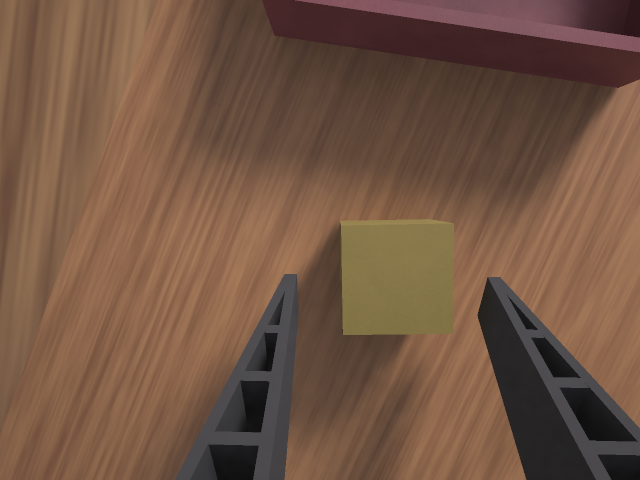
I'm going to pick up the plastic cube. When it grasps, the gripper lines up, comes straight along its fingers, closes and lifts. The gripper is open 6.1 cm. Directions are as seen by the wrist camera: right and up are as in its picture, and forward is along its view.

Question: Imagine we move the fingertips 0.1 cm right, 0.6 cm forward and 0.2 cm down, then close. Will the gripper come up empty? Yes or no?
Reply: No

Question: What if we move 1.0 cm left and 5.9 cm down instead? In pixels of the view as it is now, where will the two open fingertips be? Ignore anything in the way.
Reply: (268, 470) and (452, 475)

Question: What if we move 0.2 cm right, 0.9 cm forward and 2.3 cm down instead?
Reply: (304, 356) and (478, 359)

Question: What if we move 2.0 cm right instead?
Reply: (358, 293) and (543, 296)

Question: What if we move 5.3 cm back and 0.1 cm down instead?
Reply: (285, 326) and (571, 331)
